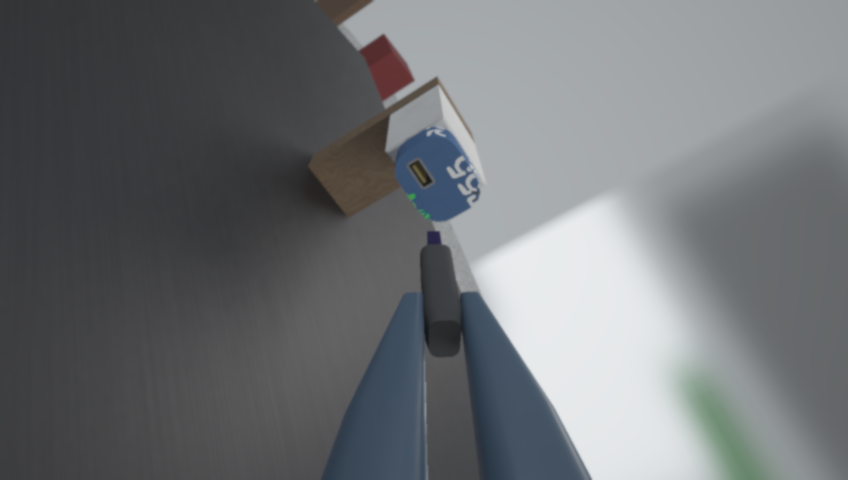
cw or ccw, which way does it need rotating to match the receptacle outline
ccw

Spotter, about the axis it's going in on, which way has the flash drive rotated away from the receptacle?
Clockwise

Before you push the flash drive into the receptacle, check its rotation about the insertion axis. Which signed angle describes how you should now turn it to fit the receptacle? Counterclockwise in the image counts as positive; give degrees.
+32°

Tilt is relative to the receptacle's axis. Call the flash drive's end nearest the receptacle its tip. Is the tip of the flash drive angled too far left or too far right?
Too far left

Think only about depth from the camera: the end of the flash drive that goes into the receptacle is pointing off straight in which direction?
Away from the camera

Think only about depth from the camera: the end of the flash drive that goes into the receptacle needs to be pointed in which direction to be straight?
Toward the camera

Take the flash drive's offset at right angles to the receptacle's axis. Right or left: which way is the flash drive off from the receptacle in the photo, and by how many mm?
Right, 4 mm

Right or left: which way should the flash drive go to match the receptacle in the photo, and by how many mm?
Left, 4 mm

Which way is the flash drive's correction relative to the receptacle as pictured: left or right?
Left
